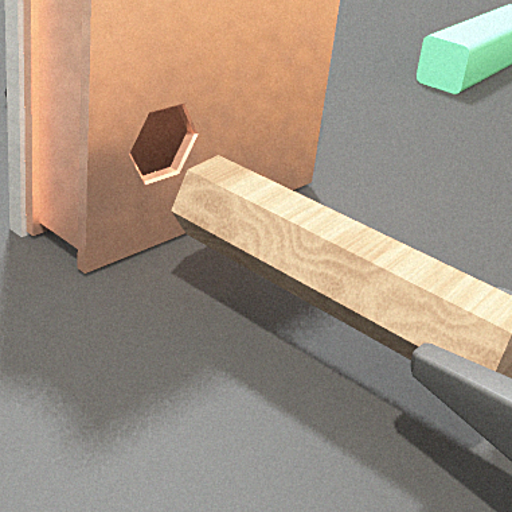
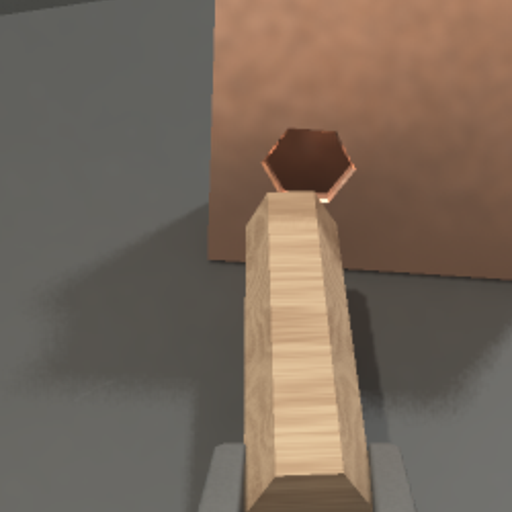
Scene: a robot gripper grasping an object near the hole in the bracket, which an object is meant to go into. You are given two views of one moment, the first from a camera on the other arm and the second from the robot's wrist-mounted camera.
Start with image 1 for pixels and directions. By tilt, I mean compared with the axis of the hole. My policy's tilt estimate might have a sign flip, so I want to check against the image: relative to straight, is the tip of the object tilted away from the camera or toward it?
The tip is tilted toward the camera.

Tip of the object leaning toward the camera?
Yes

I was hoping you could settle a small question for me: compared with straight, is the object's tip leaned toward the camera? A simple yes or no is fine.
Yes

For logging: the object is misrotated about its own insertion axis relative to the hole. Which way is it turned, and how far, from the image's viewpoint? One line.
counterclockwise 5 degrees

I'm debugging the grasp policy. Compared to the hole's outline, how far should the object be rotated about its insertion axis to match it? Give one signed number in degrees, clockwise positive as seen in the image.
5°

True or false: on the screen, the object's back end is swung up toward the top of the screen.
True

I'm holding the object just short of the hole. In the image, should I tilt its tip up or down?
Up

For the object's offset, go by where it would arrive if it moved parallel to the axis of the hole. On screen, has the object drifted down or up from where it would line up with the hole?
Down

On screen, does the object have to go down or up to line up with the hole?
Up
